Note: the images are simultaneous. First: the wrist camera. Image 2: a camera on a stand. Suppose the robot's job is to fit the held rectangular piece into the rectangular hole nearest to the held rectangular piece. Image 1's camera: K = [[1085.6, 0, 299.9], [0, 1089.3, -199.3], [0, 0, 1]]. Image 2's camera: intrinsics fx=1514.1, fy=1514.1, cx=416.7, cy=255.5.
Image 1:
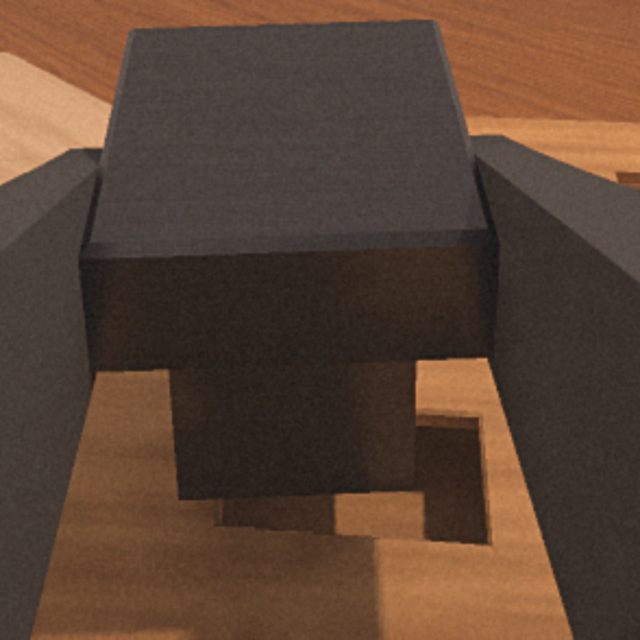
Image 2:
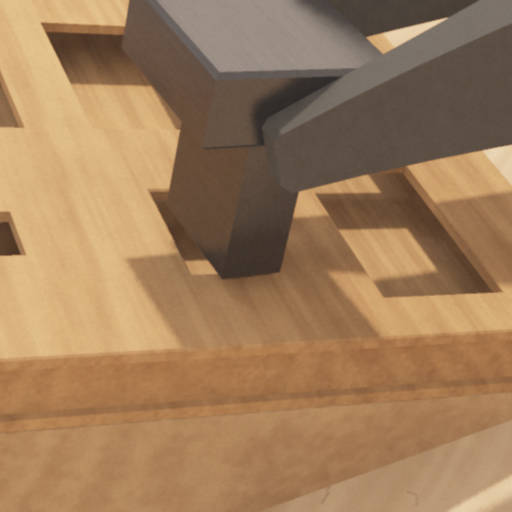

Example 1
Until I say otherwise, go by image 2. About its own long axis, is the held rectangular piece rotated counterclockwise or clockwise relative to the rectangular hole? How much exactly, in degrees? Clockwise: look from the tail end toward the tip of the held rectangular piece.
7 degrees counterclockwise
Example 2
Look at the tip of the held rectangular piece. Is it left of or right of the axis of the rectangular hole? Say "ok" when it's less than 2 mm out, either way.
right
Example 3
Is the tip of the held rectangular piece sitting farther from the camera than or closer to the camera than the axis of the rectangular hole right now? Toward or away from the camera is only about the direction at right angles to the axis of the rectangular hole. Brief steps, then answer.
Image 2: tip at (221, 242), rectangular hole at (208, 229)
Image 1: tip at (295, 453), rectangular hole at (354, 466)
Let g be the gap along the axis, d the offset away from image 2's camera, and s the offset to the right in image 2
s ≈ 3.0 mm
In image 2 it looks -2.1 mm out along the axis: 0.85 g + 0.52 d = -2.1
In image 1 it looks -7.3 mm across the axis (right is positive): 0.9 d - 0.44 s = -7.3
Solving: g = 1.6 mm, d = -6.6 mm
=> closer
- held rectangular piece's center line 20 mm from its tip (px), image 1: (291, 325)
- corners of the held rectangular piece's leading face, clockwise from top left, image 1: (195, 419), (392, 412), (402, 489), (189, 498)
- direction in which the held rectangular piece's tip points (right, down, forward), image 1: [0.02, 0.94, 0.34]
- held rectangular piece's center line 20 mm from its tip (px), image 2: (238, 157)
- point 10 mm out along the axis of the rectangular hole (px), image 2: (217, 188)
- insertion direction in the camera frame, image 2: [-0.24, 0.83, 0.51]
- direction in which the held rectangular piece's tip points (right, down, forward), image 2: [-0.24, 0.83, 0.51]
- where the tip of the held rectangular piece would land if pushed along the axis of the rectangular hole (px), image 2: (219, 248)
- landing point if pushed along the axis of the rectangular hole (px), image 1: (295, 462)
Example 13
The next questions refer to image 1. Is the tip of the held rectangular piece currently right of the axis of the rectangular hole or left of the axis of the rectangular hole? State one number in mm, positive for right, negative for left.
-7.2
